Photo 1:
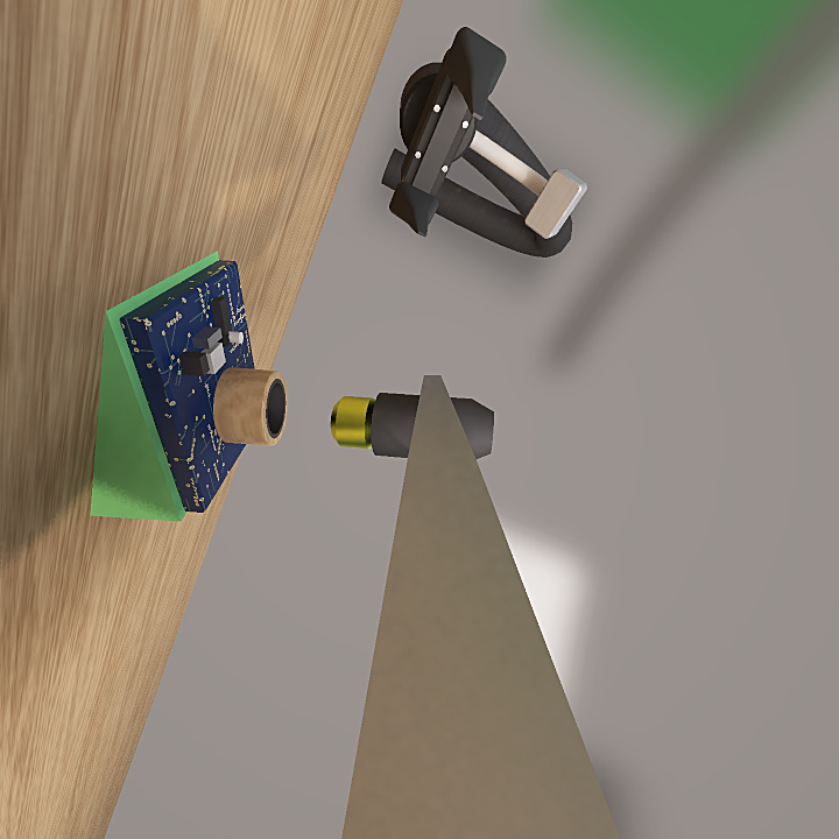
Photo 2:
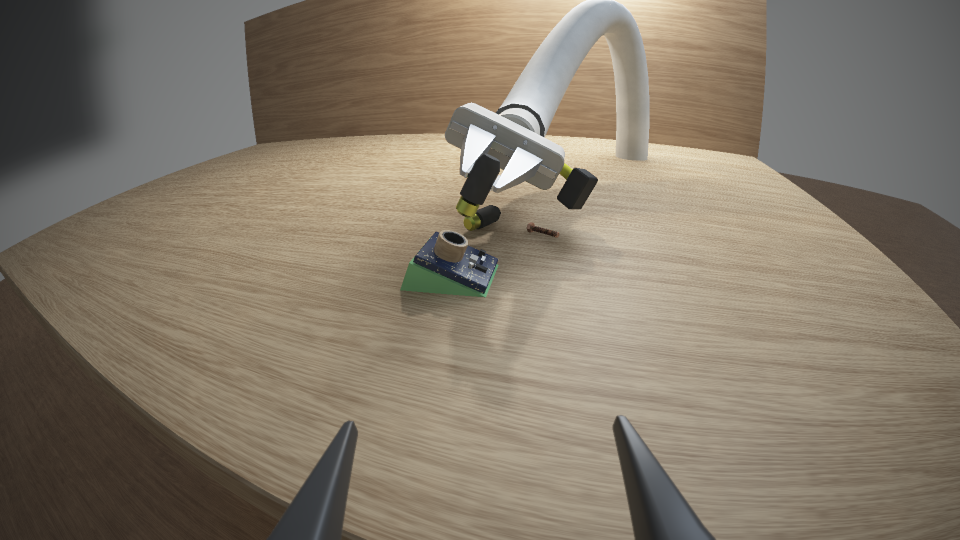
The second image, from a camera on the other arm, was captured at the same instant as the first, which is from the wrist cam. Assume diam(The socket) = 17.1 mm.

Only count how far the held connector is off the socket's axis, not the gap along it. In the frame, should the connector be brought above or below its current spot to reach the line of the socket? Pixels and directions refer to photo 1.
Above
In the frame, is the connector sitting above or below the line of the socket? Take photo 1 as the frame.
Below
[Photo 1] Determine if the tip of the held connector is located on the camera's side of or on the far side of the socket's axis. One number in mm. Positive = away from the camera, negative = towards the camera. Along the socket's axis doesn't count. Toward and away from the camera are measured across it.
-3.4
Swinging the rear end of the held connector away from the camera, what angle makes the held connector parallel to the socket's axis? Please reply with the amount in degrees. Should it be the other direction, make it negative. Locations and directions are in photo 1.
+8
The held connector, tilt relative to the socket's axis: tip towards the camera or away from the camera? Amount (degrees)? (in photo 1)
Away, 8 degrees
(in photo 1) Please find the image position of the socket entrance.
(276, 408)
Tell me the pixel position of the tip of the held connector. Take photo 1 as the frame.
(336, 420)
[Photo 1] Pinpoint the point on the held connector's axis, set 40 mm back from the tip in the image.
(460, 430)
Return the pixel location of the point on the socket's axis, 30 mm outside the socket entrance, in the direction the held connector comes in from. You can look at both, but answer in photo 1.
(366, 415)
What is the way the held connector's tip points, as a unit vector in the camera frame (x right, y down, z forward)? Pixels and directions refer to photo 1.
[-0.99, -0.08, 0.12]
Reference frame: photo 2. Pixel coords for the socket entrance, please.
(454, 238)
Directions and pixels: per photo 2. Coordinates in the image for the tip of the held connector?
(463, 213)
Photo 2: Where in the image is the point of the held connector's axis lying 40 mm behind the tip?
(486, 168)
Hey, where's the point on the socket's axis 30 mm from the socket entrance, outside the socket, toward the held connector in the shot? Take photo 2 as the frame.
(466, 205)
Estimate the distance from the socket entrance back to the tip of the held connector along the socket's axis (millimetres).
20.7 mm
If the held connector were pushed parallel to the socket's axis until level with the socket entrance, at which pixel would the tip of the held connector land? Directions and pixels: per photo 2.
(455, 236)
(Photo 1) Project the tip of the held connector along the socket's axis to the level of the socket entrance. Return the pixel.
(272, 415)
